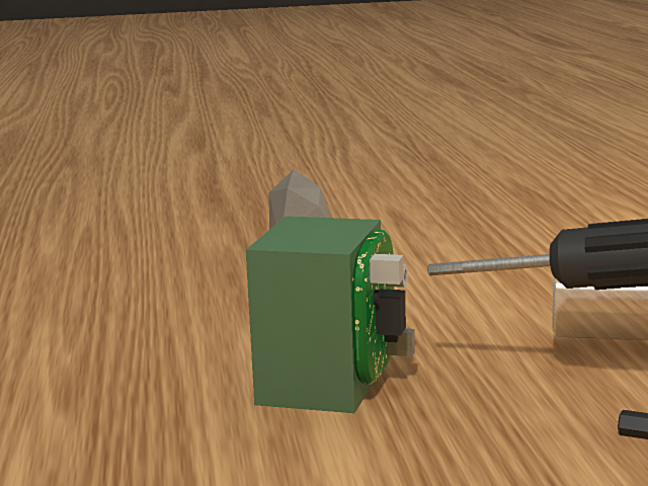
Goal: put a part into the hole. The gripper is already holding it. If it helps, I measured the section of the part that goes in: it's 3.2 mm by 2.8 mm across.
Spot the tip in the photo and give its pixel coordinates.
(428, 269)
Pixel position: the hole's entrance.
(405, 275)
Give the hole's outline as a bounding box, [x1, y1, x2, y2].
[404, 269, 406, 282]
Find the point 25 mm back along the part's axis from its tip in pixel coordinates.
(519, 262)
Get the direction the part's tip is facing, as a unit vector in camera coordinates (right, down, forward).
[-0.91, 0.08, 0.41]
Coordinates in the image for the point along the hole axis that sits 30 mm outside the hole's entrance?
(516, 281)
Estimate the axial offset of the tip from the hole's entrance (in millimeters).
6
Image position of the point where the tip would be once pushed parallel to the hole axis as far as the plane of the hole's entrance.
(405, 268)
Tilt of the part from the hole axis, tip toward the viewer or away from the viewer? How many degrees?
9 degrees away
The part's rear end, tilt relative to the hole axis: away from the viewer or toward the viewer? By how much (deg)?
9 degrees toward
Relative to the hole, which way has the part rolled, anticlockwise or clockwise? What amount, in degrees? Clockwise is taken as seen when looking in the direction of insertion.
Unclear from this view: probably between 28 degrees clockwise and 11 degrees anticlockwise. A closer look or another angle would help.
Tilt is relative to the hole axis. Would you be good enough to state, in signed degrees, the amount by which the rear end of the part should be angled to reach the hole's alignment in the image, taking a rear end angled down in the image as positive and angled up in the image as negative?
+7°
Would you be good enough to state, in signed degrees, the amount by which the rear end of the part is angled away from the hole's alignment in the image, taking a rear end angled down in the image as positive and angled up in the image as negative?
-7°
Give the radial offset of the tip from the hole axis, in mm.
2
